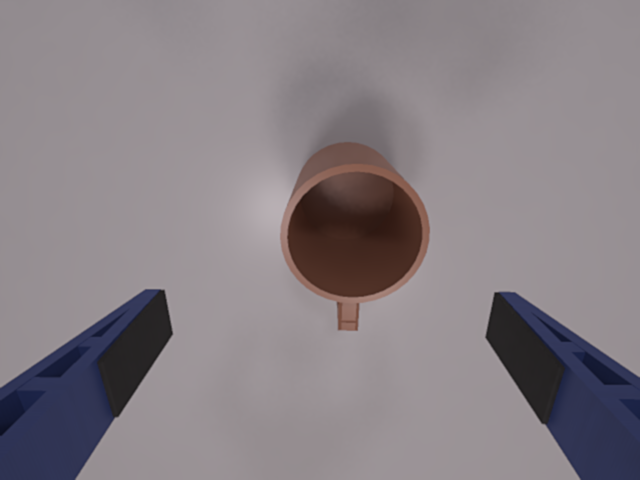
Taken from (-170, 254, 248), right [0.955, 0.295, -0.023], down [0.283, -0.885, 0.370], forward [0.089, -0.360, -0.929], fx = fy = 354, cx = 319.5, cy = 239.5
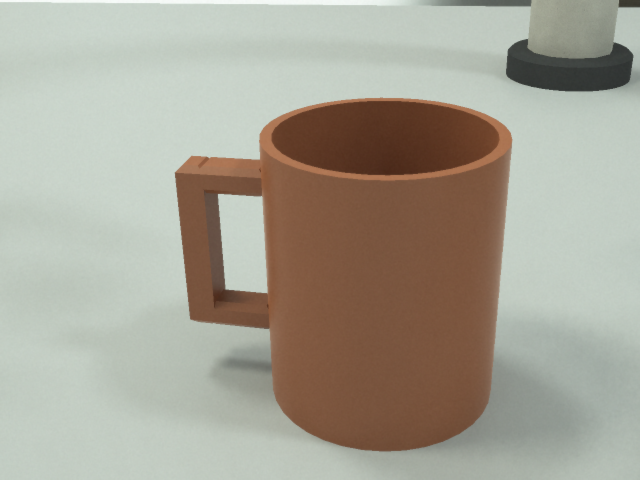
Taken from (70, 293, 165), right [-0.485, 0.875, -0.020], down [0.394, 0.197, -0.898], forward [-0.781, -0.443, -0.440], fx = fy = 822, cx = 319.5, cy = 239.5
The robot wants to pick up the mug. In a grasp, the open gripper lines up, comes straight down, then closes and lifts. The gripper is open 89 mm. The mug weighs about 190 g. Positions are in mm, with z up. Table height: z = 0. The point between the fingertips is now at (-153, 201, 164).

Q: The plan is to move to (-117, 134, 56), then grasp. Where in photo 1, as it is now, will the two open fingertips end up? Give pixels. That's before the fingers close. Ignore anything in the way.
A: (281, 318) and (420, 319)

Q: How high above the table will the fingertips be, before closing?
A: 56 mm

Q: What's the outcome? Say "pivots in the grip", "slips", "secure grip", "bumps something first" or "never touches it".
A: secure grip
